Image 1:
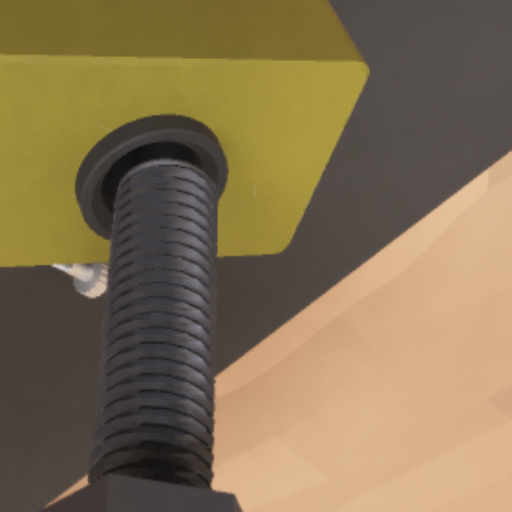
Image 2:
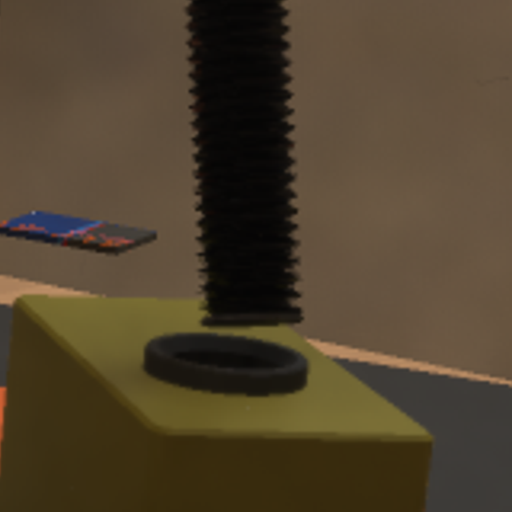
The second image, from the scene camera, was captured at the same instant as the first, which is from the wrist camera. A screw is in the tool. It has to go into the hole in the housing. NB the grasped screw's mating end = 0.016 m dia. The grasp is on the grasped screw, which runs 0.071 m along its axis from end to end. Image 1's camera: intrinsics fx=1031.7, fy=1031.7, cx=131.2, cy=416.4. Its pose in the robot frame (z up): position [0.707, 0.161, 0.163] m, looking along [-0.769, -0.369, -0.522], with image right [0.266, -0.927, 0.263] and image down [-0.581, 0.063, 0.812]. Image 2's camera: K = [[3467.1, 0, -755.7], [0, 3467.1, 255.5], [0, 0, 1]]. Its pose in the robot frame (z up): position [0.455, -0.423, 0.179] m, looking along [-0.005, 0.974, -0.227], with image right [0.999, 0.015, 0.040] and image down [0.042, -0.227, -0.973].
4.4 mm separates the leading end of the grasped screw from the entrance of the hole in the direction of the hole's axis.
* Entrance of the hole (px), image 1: (155, 191)
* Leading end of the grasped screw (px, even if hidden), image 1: (166, 194)
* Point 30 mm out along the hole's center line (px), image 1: (213, 338)
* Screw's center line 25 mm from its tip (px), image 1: (159, 321)
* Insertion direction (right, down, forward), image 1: [-0.26, -0.81, 0.52]
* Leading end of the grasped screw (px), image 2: (251, 324)
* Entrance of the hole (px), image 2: (226, 351)
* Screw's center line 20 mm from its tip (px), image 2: (245, 194)
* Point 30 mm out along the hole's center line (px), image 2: (247, 160)
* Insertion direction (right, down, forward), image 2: [-0.04, 0.97, 0.23]
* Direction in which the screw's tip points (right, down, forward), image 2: [0.02, 1.00, -0.09]
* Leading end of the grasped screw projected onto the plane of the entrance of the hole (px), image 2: (248, 352)
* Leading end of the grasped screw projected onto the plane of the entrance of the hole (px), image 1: (158, 175)

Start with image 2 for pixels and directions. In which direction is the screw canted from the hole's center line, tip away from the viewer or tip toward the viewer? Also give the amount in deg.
17 degrees toward

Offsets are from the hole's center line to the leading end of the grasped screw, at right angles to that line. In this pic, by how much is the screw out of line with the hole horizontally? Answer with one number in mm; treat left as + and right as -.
-3.2 mm

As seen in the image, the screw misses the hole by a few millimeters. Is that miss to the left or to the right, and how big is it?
To the right, 3.2 mm

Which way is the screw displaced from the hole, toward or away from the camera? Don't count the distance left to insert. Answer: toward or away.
away

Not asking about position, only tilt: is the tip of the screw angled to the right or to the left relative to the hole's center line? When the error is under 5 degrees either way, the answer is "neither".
Right

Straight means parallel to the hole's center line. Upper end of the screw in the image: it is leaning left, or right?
left
